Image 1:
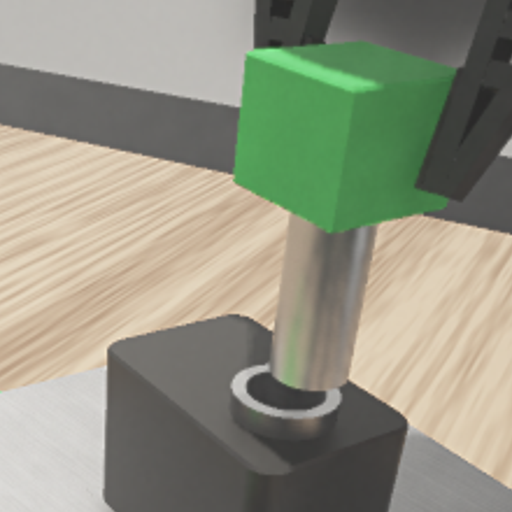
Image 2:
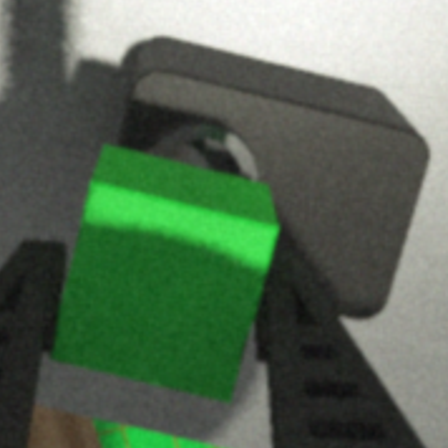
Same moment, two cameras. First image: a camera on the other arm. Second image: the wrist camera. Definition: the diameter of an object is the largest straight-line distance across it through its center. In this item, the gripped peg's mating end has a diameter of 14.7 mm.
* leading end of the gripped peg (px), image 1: (308, 370)
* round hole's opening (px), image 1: (286, 390)
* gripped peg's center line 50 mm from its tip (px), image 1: (355, 86)
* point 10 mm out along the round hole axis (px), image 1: (293, 343)
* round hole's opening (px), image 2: (200, 180)
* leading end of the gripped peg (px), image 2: (171, 183)
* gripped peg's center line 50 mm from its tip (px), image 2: (162, 285)
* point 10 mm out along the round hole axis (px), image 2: (201, 197)
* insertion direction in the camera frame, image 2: [0.00, -0.18, 0.98]
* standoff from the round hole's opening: 7.1 mm
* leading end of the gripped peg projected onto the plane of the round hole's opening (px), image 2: (171, 171)
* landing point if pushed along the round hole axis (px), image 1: (303, 403)

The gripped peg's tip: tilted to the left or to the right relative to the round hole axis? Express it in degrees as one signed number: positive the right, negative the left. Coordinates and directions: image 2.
1

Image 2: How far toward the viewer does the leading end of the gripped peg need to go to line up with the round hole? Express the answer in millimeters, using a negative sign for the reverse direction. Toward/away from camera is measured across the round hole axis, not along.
-1.8

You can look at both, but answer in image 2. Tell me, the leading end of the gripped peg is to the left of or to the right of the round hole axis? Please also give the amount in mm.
left, 5.2 mm

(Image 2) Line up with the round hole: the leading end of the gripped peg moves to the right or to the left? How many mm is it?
right, 5.2 mm

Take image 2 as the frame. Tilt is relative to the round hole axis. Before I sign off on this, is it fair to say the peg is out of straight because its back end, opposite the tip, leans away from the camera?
No

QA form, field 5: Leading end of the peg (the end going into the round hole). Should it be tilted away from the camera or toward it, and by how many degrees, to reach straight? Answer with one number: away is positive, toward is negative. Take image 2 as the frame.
-2°

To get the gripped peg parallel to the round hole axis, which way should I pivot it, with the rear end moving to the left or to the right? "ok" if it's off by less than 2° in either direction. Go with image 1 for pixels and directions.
ok
